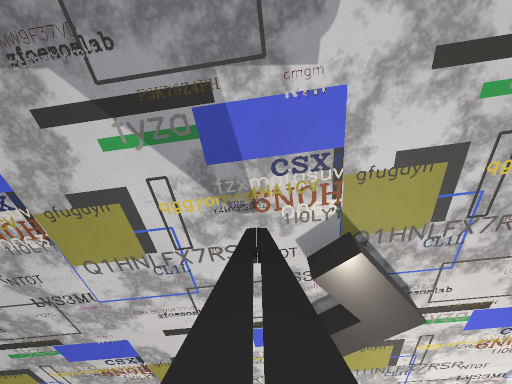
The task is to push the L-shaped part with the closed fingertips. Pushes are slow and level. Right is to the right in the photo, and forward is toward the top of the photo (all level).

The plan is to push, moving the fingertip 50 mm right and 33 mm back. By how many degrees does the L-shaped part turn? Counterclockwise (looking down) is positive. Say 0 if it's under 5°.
-11

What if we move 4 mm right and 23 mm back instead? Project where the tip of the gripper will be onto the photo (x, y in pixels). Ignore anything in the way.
(263, 265)

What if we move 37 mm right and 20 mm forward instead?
(337, 198)

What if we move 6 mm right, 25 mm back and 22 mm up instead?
(270, 302)
